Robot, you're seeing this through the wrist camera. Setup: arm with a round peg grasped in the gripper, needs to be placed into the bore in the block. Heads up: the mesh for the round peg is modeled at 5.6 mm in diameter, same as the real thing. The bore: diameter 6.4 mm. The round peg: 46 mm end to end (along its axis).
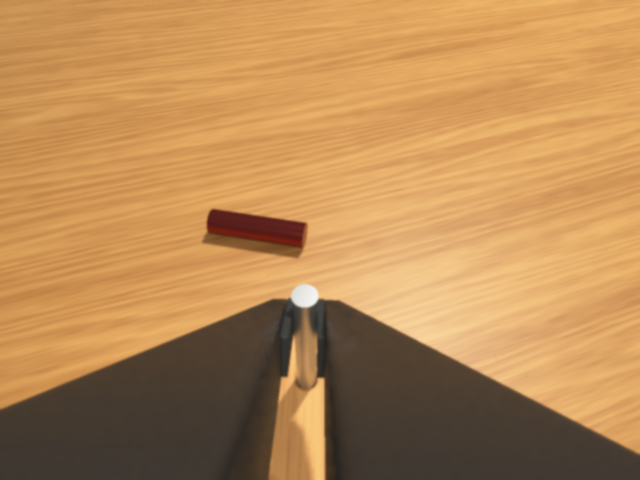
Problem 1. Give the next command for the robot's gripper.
It's lined up and straight, so guide it straight in.
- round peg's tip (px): [306, 378]
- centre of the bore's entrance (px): [306, 378]
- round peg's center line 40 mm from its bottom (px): [305, 309]
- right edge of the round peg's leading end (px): [315, 378]
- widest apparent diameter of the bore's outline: 22 px
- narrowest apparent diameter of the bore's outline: 21 px
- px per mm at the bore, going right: 3.4
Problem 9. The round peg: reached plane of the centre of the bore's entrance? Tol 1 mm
yes
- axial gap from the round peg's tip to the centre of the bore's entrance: 0.2 mm
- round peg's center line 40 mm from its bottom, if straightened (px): [305, 309]
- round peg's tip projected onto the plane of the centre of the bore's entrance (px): [306, 378]
